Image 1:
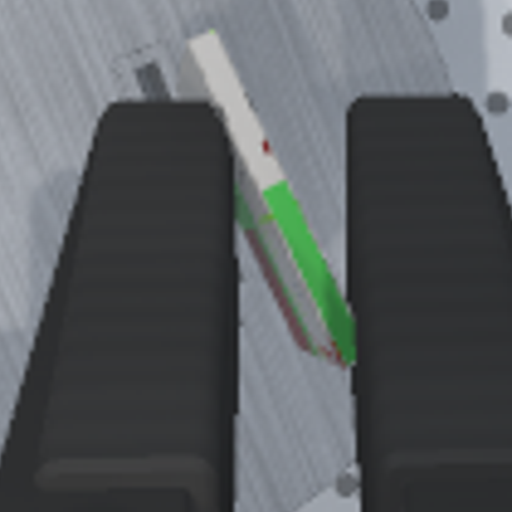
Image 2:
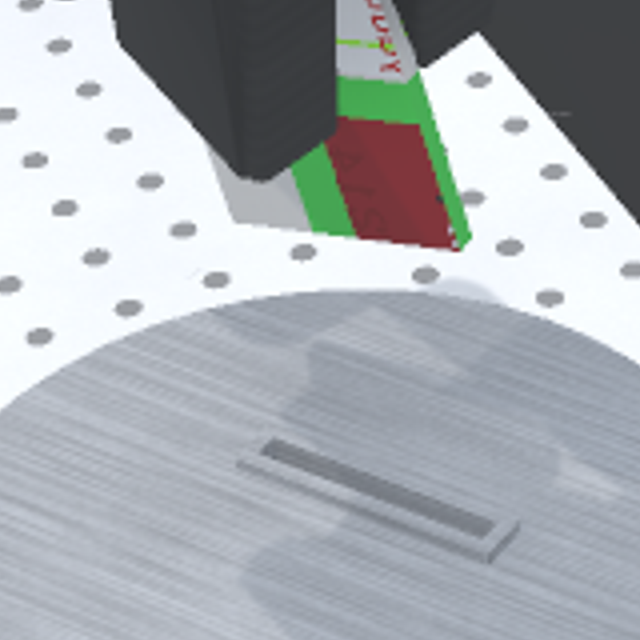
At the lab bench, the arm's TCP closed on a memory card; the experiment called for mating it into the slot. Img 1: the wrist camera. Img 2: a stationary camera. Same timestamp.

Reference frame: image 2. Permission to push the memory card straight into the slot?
No. Tilt the memory card's back end 11.3° right and 3.9° towards the camera, pivoting on its leading end. Roll it 2.5° clockwise, as seen from its back end. Then slide it straight in.

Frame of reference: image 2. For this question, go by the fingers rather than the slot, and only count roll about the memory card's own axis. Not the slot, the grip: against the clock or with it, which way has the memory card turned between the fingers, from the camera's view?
against

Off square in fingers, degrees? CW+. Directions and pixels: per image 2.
-24.5°
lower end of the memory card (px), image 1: [247, 213]
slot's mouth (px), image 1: [190, 176]
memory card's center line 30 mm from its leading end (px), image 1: [277, 199]
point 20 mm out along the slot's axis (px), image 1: [228, 199]
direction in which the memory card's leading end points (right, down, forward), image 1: [-0.12, 0.08, 0.99]
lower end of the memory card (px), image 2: [351, 231]
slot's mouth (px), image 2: [376, 487]
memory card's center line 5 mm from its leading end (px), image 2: [335, 184]
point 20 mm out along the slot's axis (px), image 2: [360, 315]
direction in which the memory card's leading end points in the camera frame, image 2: [0.23, 0.82, 0.52]
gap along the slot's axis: 29.3 mm
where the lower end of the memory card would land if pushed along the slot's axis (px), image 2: [375, 488]
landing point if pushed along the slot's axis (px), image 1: [188, 177]

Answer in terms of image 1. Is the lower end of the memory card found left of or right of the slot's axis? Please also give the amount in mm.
left, 0.1 mm

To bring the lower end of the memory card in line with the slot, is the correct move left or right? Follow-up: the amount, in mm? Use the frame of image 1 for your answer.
right, 0.1 mm
